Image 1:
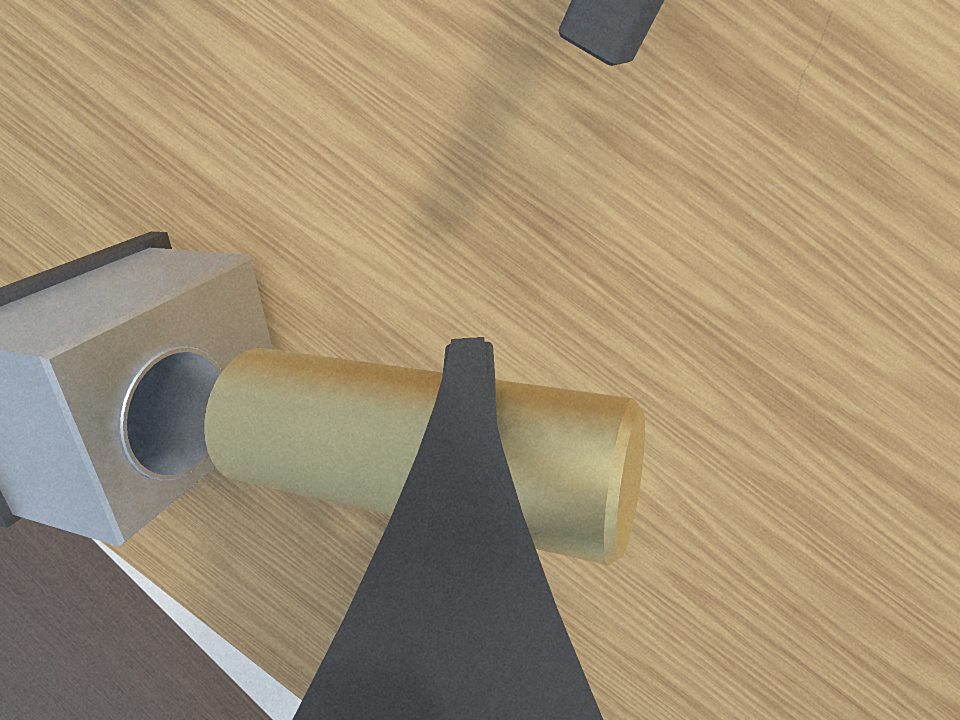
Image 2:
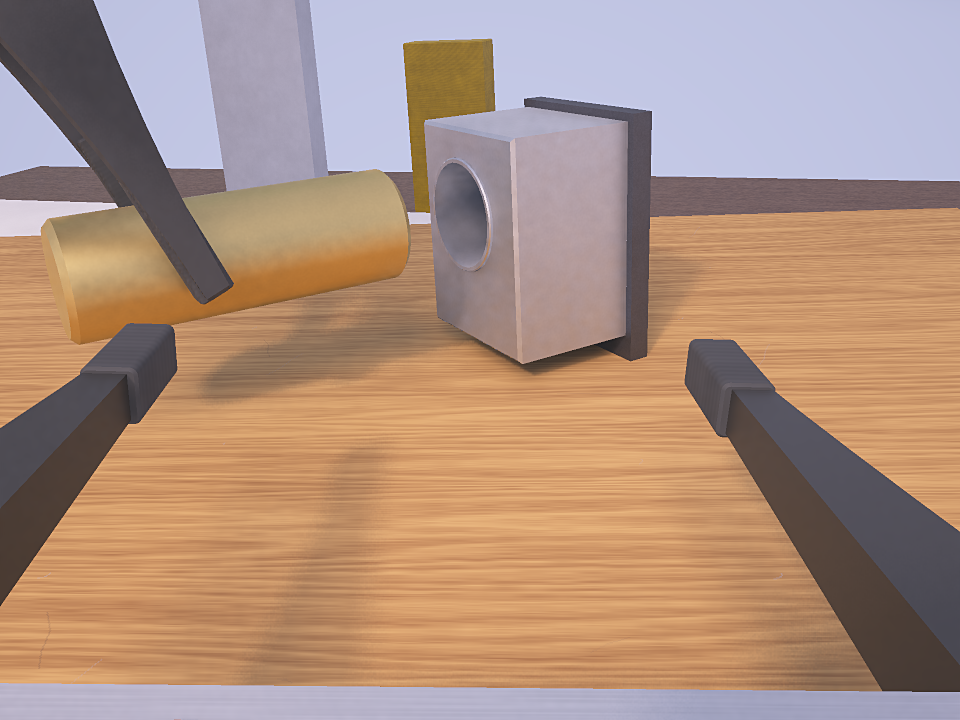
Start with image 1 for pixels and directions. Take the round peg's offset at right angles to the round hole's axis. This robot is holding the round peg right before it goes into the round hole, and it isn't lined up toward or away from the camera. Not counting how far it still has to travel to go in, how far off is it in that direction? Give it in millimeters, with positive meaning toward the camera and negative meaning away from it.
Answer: +7.1 mm
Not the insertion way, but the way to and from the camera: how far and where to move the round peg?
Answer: 7.1 mm farther from the camera
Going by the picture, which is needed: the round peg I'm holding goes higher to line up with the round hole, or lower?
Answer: lower
